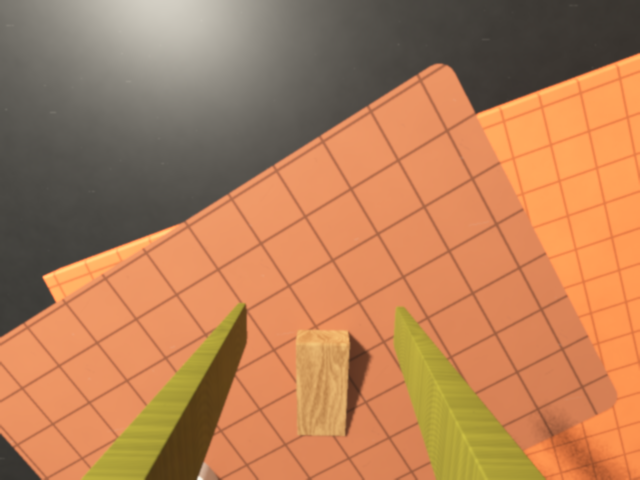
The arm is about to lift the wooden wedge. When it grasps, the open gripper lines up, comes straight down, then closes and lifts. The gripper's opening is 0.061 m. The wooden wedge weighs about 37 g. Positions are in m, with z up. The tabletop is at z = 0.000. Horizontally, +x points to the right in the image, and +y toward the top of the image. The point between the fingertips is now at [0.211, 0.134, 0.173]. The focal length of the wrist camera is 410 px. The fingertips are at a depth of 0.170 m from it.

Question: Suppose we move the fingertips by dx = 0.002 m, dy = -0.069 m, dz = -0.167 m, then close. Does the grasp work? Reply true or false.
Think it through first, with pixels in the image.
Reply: Open fingertips: [288, 316] and [360, 317]
Their height above the table: 0.006 m
Way in: clear.
Between the pads: nothing. They close 0.006 m to the side of it.
Answer: false
